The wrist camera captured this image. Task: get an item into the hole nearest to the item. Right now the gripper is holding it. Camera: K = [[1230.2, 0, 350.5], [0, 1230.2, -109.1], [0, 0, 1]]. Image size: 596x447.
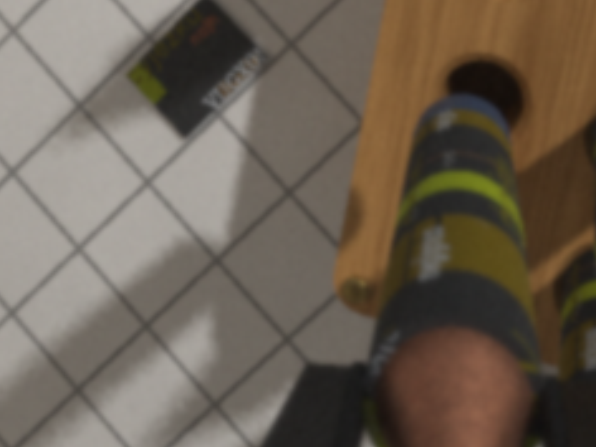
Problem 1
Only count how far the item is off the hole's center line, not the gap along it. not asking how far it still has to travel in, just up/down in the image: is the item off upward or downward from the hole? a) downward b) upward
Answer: b
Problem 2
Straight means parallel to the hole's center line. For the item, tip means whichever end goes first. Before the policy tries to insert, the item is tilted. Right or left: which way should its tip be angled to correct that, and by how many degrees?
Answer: Right, 6 degrees
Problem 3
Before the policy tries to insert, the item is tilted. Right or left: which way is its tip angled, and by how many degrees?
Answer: Left, 6 degrees
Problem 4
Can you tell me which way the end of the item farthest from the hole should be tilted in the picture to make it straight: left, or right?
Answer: Left
